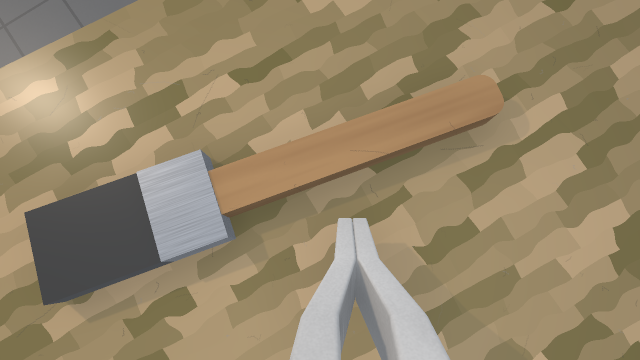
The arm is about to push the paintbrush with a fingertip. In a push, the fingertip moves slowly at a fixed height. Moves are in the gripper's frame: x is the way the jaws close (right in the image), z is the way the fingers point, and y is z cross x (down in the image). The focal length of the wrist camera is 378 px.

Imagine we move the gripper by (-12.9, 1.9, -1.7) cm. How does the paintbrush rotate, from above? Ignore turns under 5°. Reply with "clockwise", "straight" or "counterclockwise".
straight
